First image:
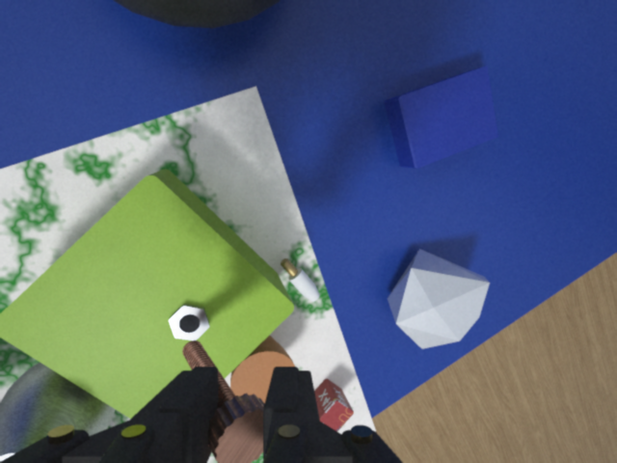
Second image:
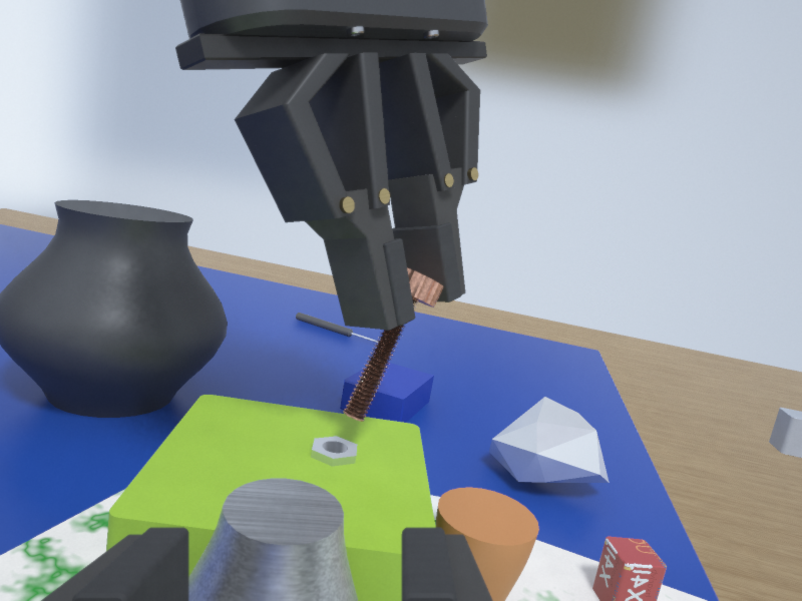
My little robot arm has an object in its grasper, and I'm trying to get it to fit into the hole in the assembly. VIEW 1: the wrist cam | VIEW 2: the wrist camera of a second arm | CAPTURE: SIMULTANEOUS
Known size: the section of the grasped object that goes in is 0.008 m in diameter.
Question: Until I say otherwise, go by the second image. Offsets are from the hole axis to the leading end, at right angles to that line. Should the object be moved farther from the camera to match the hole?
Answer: Yes
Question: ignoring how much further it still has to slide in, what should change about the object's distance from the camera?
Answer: make it farther
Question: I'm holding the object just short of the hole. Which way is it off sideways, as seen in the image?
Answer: Right.
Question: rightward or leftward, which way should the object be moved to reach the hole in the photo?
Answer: leftward
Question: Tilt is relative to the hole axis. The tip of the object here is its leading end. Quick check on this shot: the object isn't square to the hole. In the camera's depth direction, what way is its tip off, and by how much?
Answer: Toward the camera, 13°
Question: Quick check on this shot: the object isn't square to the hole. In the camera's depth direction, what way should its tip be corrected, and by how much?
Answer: Away from the camera, 13°
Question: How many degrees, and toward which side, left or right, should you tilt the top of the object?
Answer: 15 degrees, left
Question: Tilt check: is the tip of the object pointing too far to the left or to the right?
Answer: left
